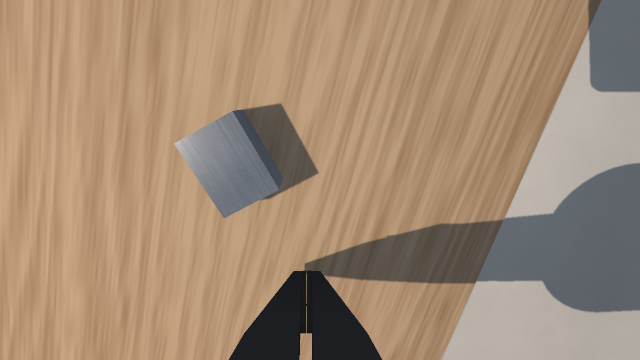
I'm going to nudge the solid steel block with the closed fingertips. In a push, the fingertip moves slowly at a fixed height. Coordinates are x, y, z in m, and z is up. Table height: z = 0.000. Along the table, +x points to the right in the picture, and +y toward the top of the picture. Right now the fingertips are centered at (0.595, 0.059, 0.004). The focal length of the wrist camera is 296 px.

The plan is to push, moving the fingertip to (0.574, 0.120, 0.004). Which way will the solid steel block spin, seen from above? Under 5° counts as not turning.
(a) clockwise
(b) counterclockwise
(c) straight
b
